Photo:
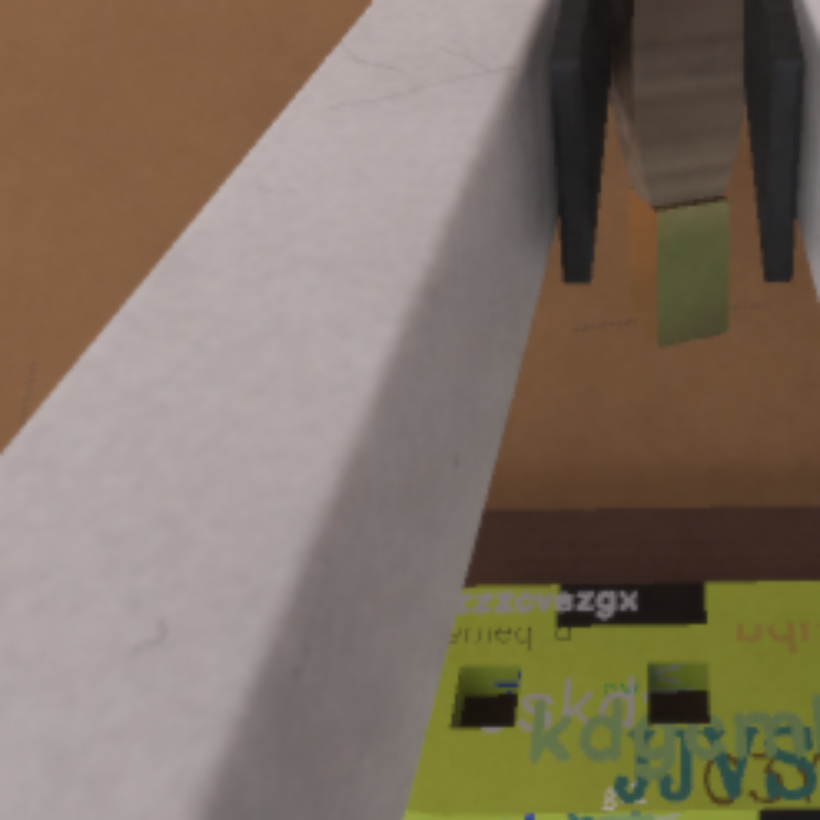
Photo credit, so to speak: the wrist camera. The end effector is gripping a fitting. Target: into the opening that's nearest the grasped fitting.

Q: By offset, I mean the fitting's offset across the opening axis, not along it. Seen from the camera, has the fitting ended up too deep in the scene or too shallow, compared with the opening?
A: Too deep
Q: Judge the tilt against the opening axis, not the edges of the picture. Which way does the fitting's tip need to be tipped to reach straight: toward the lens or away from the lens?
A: Away from the lens, by 16°.
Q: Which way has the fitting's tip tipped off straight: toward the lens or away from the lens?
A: Toward the lens, by 16°.
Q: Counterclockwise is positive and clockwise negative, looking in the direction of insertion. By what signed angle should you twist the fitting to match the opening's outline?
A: -23°
